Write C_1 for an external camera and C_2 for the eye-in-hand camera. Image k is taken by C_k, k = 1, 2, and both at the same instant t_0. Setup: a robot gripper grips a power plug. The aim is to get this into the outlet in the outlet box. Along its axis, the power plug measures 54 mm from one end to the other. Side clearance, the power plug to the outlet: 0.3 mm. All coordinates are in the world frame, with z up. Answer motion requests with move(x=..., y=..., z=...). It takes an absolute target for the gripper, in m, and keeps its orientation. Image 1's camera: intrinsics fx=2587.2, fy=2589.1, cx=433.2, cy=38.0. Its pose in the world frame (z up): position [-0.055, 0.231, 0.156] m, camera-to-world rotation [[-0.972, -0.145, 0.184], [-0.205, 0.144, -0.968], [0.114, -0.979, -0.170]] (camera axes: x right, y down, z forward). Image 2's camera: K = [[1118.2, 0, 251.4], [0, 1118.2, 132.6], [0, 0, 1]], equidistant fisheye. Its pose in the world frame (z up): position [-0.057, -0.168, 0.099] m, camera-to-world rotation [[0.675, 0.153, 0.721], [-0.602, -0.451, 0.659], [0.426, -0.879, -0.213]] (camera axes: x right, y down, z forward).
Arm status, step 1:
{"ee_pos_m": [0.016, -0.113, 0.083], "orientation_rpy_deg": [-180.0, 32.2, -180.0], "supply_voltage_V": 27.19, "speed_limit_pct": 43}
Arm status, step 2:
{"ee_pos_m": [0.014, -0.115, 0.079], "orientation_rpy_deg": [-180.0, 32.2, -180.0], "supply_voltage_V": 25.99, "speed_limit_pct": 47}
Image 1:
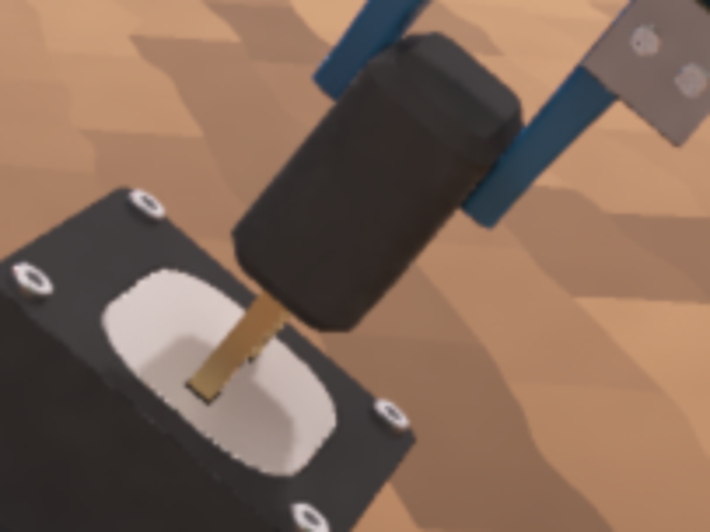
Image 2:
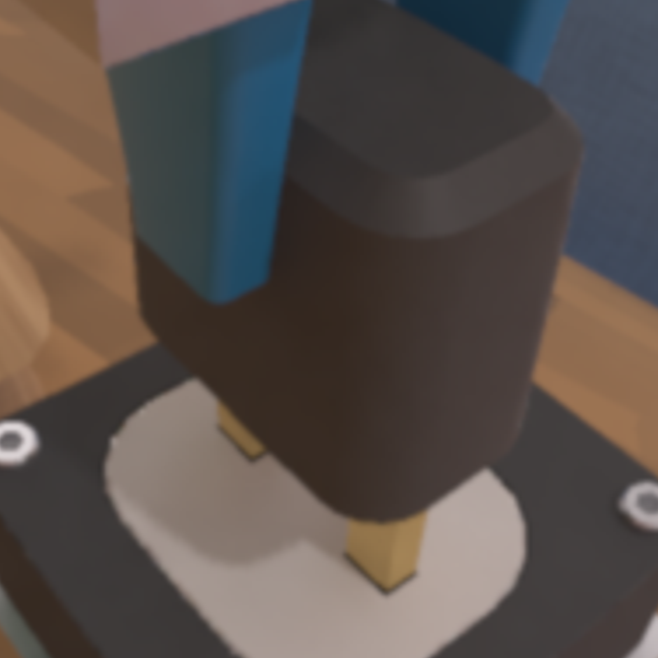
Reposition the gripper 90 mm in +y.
move(x=0.014, y=-0.025, z=0.079)
